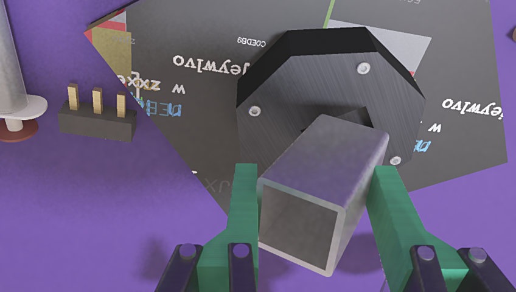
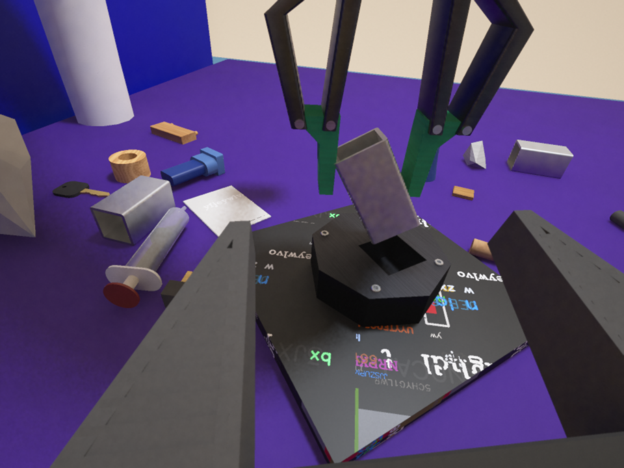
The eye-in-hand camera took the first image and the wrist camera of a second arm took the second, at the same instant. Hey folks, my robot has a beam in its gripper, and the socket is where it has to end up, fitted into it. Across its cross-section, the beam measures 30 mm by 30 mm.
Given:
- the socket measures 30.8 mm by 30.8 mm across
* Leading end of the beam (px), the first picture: x=347, y=153
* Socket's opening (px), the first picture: x=342, y=142
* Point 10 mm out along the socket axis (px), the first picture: x=346, y=156
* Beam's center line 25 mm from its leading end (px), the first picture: x=326, y=183
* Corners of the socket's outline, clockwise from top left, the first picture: x=300, y=130, x=365, y=106, x=383, y=154, x=322, y=174
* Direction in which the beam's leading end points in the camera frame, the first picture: [0.48, -0.43, 0.76]
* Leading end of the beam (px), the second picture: x=390, y=223
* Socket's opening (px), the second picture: x=391, y=252
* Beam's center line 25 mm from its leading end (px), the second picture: x=376, y=189
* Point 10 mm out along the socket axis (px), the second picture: x=395, y=240
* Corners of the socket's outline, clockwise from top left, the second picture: x=358, y=245, x=394, y=233, x=427, y=260, x=388, y=275
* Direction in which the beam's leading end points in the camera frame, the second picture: [0.45, 0.78, 0.44]
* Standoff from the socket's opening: 17.3 mm
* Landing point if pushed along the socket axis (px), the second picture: x=385, y=244
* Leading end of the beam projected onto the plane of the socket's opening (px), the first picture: x=340, y=129
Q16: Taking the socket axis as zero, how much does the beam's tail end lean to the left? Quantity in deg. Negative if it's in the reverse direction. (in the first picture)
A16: 24
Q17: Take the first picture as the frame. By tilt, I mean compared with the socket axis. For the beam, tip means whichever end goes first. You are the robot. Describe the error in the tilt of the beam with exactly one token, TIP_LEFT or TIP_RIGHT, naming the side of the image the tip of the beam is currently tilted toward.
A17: TIP_RIGHT
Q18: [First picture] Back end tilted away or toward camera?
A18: toward
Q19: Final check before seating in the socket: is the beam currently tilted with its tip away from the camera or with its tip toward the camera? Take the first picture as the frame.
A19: It is tilted with its tip 19° away from the camera.
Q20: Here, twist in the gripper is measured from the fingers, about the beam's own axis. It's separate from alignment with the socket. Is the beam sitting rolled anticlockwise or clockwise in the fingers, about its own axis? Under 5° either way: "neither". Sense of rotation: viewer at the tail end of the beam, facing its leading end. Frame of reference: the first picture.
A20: neither
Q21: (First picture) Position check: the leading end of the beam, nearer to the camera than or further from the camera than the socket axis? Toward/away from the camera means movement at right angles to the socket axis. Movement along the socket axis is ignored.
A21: Nearer
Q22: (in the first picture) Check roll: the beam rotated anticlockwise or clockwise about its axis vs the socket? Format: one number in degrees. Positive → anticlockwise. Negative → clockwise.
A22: -27
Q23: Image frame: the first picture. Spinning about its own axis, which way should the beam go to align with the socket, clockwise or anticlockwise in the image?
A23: It should go anticlockwise.
